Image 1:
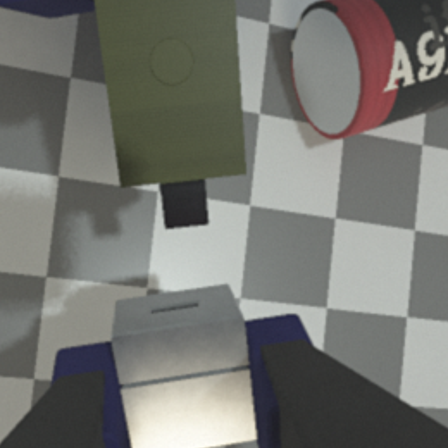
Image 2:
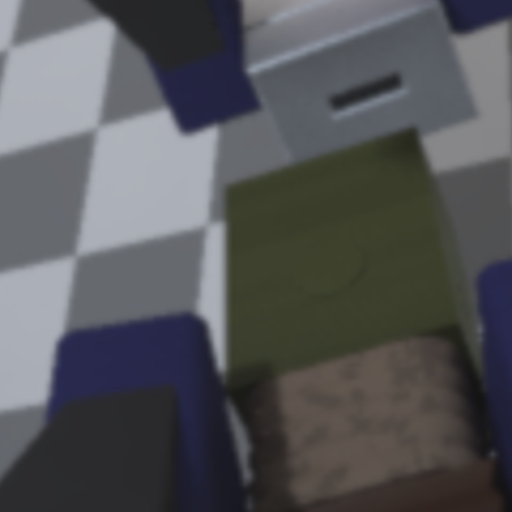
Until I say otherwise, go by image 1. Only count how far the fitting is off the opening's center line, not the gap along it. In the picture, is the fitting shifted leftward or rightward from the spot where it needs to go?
It's shifted rightward.
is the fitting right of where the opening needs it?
yes
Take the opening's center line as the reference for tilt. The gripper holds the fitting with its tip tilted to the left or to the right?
The tip is tilted to the left.
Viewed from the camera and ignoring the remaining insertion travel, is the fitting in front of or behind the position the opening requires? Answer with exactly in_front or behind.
in_front
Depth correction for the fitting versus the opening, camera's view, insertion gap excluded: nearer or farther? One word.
farther
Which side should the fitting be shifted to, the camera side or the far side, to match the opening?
The far side, 2.5 mm.
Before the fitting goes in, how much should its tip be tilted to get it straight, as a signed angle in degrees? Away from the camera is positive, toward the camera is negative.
+2.1°
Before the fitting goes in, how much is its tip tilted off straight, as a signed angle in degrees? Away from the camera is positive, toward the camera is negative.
-2.1°
